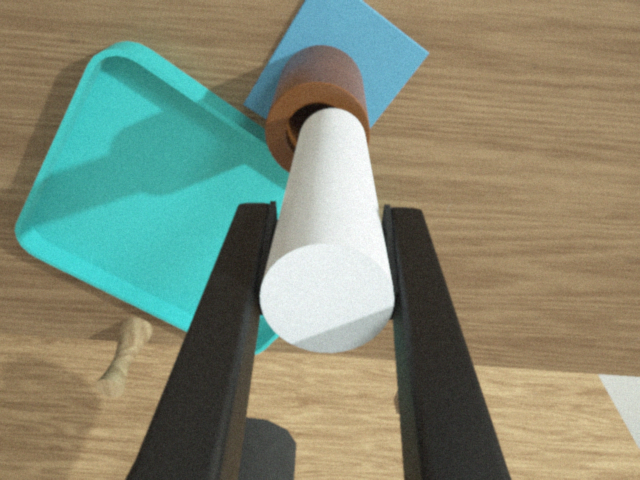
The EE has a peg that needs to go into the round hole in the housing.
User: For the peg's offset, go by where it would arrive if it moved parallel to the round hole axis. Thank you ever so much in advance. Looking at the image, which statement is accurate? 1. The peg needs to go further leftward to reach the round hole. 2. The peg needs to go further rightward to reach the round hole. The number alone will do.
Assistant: 1
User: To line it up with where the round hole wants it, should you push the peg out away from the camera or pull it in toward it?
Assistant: Push out
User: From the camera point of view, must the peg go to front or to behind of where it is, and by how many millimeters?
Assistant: To behind, 1.5 mm
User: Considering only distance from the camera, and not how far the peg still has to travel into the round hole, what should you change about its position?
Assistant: Move it farther from the camera
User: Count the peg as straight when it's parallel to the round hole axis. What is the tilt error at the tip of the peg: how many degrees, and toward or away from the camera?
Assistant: 7° away from the camera
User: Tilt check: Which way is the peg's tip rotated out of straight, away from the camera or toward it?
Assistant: The tip is rotated 7° away from the camera.
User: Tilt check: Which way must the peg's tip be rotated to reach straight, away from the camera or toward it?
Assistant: The tip must be rotated 7° toward the camera.
